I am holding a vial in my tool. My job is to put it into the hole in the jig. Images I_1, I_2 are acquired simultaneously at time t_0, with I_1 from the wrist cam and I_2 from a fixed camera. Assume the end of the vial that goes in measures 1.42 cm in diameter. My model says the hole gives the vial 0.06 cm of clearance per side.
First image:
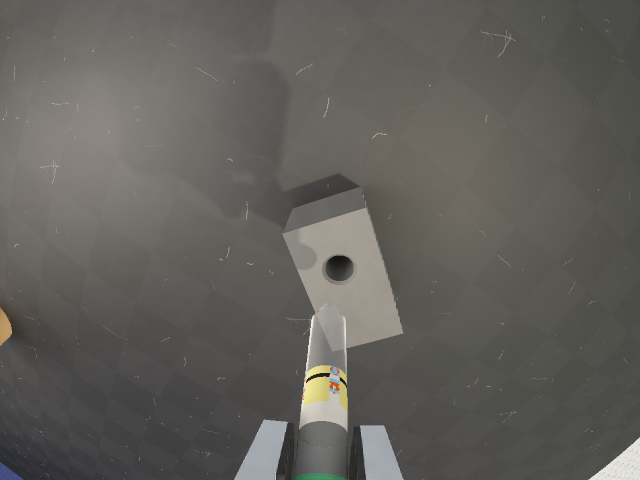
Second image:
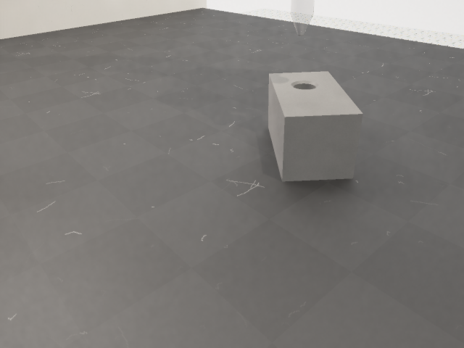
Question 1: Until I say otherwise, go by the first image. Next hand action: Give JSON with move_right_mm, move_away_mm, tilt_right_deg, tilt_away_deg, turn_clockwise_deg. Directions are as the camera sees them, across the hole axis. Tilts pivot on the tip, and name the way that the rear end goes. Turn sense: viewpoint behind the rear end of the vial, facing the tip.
{"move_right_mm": 4.5, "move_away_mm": -1.1, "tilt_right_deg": 0, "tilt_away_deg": -1, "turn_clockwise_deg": 0}
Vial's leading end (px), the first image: [329, 305]
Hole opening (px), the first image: [339, 269]
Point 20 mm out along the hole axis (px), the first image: [339, 289]
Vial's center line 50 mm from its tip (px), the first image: [325, 387]
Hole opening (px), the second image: [304, 84]
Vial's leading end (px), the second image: [300, 35]
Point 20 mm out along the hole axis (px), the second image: [306, 55]
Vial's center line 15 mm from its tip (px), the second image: [302, 10]
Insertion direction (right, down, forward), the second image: [0.03, 0.86, 0.51]
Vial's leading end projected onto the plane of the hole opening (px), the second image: [297, 85]
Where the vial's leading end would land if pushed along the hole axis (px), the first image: [330, 271]
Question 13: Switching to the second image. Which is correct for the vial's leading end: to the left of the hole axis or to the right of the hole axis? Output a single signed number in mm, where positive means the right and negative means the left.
-4.6
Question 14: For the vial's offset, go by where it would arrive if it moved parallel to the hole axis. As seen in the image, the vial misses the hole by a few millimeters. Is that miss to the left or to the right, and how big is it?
To the left, 4.6 mm
